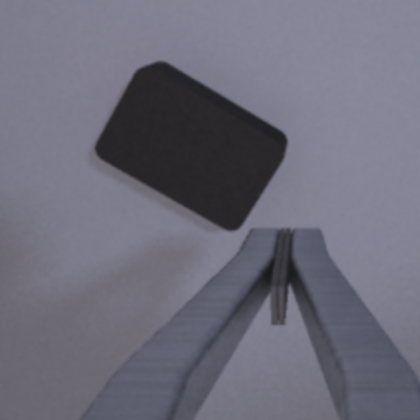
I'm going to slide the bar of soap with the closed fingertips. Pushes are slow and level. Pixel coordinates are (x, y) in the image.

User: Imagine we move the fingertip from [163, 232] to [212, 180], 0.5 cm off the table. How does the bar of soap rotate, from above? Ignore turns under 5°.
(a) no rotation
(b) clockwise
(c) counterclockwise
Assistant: c
